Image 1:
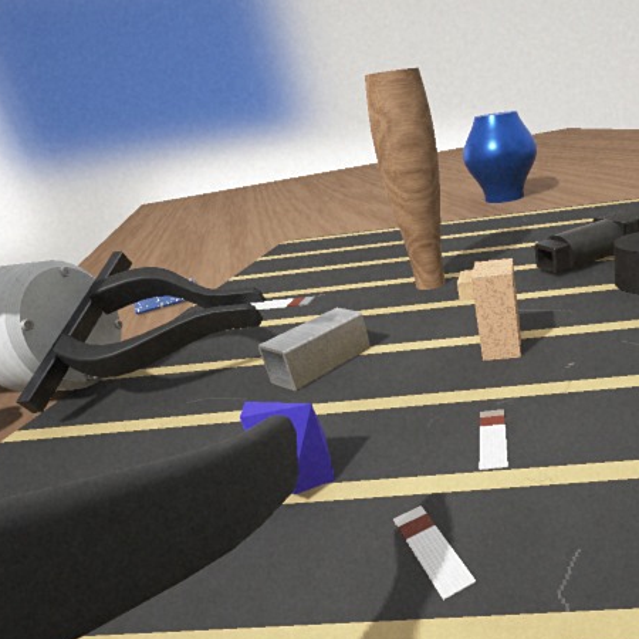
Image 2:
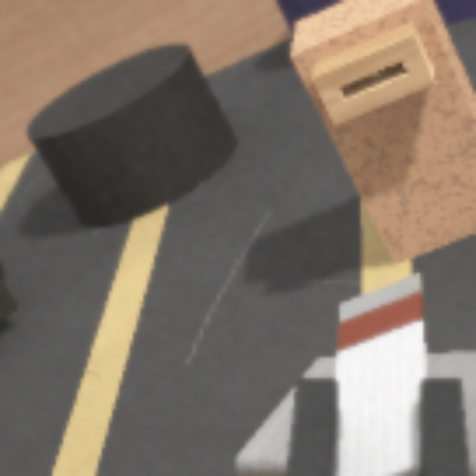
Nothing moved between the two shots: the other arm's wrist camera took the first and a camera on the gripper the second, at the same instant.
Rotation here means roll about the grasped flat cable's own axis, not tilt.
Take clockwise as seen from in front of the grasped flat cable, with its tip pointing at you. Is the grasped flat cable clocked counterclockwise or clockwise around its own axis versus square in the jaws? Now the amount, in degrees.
24° clockwise

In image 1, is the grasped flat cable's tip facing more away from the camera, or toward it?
toward

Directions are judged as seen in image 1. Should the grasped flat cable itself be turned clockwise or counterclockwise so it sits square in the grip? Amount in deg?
24° counterclockwise

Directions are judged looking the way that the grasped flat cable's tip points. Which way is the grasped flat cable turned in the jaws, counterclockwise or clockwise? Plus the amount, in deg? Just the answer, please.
24° counterclockwise
